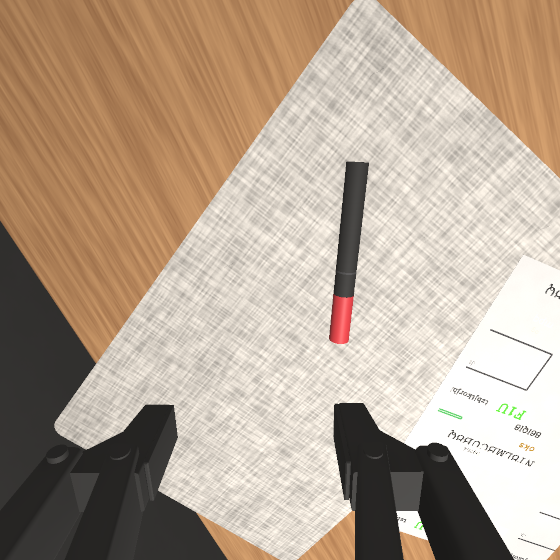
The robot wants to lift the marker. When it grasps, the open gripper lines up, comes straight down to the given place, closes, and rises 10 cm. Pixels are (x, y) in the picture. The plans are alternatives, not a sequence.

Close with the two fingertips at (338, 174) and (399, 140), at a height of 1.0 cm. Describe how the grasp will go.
A finger catches its edge, and pushes it aside.

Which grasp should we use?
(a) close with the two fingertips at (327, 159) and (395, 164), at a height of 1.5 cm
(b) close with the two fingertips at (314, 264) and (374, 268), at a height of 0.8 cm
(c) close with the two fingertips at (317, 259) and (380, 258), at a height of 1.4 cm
(b)

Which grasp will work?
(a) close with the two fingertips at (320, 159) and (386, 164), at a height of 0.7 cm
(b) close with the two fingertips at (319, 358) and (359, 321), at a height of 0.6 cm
(a)

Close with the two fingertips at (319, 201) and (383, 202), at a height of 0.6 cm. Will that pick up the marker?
Yes

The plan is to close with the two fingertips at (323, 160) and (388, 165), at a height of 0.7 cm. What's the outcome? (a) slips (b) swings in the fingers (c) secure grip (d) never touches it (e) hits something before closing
c

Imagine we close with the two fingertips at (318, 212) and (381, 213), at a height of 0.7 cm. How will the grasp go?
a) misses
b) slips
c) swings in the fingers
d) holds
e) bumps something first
d
